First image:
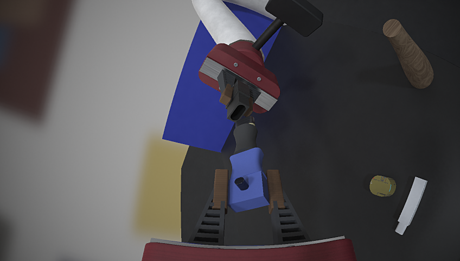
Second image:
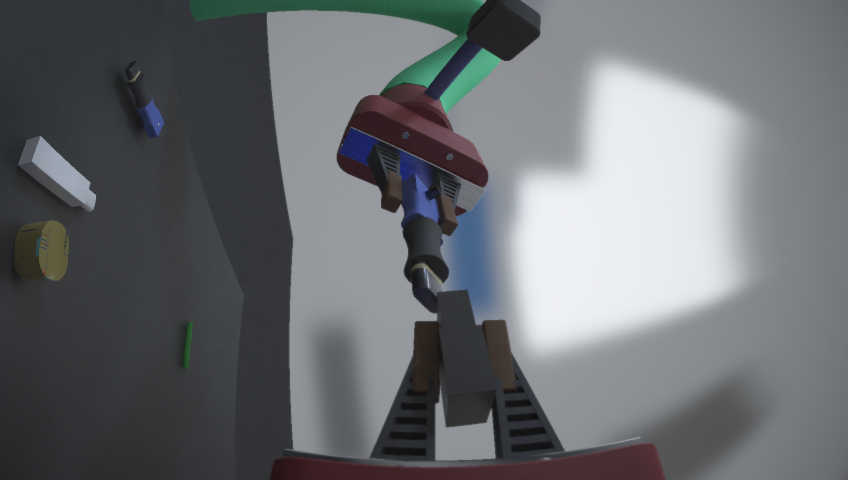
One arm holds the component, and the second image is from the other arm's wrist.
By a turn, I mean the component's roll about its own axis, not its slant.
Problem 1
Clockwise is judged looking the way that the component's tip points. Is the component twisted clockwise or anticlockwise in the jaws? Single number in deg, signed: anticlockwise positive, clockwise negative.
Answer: 27
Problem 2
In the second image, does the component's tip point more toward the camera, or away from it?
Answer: toward
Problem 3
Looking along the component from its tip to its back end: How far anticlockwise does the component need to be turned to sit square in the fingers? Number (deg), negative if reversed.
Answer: 27
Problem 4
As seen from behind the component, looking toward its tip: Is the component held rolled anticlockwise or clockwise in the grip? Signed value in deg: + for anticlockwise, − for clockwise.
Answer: 27
